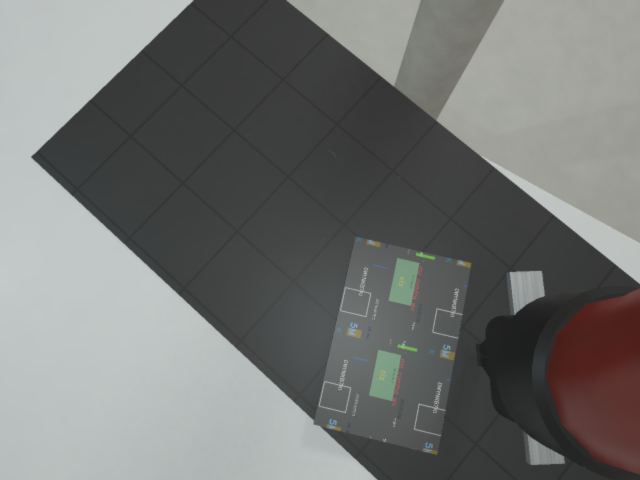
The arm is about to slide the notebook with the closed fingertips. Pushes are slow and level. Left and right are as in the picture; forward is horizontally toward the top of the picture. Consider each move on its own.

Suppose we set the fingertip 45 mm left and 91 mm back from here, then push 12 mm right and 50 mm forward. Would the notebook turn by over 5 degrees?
Yes

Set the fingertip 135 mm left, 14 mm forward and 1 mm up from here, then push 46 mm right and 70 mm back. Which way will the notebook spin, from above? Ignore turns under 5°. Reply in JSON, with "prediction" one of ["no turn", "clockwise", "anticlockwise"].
{"prediction": "anticlockwise"}

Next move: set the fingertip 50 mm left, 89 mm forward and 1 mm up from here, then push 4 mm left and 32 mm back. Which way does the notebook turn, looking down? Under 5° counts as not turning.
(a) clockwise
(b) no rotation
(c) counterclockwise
b

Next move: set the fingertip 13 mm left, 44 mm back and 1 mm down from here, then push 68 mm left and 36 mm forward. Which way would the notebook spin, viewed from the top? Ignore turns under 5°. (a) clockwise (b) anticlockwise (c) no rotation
a

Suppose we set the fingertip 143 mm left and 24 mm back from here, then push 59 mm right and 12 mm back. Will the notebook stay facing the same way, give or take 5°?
No.

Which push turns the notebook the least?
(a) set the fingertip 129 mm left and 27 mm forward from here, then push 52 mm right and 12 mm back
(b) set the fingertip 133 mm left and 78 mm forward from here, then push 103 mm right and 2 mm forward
(a)

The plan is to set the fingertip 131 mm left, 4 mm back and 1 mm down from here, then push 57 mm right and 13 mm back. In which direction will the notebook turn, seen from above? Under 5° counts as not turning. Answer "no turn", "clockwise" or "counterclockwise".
counterclockwise

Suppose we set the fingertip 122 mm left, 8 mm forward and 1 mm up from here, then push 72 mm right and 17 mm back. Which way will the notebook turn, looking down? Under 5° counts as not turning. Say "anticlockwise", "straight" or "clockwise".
anticlockwise
